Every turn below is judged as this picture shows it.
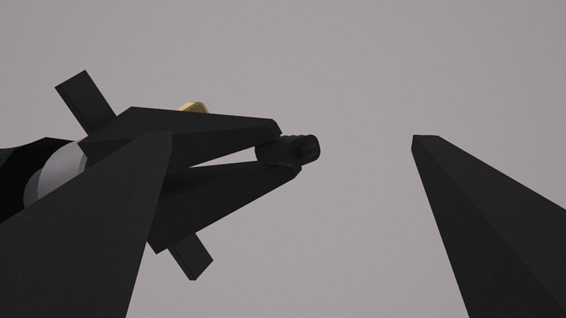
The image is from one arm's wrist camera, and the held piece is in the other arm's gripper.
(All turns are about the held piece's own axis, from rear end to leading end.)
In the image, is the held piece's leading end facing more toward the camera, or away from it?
toward

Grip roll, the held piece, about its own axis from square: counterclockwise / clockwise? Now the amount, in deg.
clockwise, 17.0°
